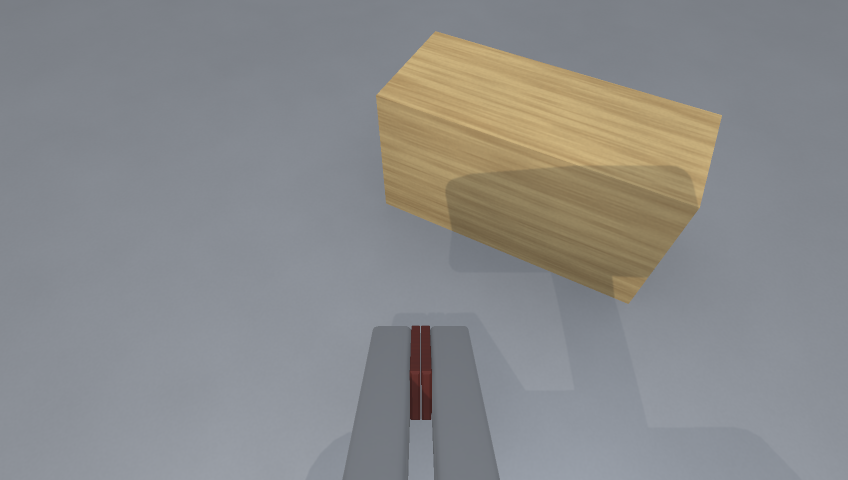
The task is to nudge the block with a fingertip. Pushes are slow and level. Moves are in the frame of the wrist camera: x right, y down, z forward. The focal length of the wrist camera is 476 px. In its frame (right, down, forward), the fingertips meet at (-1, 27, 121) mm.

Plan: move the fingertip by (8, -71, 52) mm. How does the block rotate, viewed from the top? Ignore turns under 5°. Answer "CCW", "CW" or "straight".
CW

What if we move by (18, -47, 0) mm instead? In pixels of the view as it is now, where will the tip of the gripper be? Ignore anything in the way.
(493, 160)

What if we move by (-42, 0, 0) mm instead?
(254, 346)
